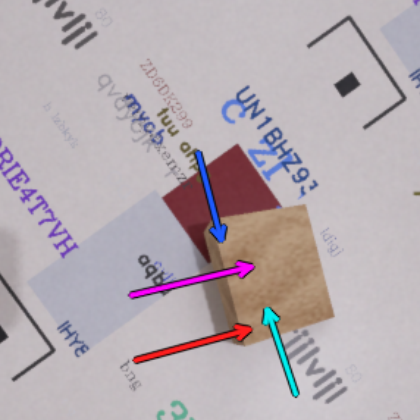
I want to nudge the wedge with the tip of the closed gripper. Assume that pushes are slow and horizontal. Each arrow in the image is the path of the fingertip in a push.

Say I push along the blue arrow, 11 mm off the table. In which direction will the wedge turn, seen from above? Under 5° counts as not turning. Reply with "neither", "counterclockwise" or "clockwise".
counterclockwise
